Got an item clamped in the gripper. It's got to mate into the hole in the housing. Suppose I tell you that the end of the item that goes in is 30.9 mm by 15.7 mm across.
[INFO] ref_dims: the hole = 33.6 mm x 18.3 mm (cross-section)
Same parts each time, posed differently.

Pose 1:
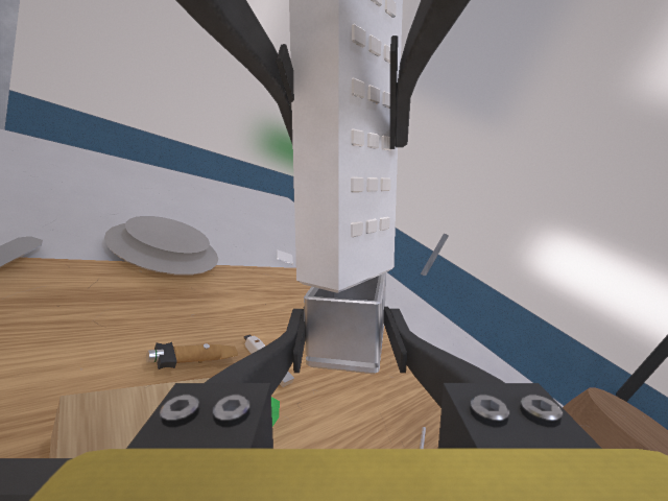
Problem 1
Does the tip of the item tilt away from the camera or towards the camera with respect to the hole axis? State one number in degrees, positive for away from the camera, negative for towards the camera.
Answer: -3
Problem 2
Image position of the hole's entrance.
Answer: (350, 278)

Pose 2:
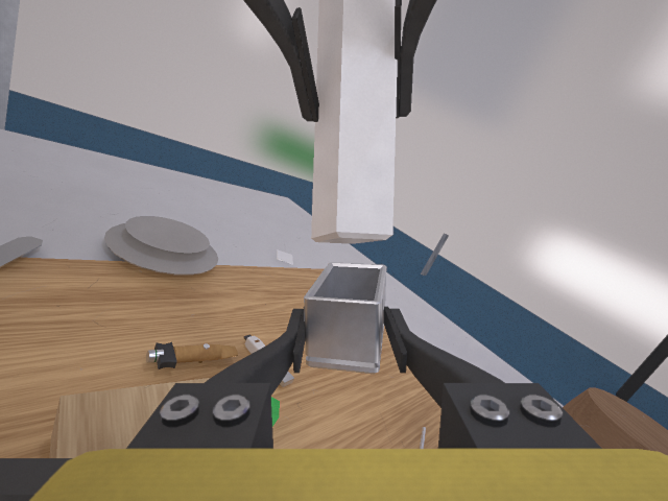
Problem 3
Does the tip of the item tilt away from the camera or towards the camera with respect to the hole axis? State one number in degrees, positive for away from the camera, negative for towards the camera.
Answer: -16
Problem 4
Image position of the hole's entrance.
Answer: (350, 278)
